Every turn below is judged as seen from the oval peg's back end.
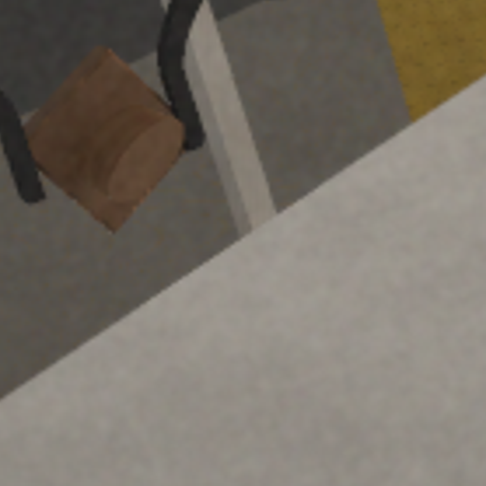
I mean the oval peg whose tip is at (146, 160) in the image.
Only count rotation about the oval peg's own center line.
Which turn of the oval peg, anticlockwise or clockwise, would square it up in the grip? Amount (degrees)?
32° anticlockwise
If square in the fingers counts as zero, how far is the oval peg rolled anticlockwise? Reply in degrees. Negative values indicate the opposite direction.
-32
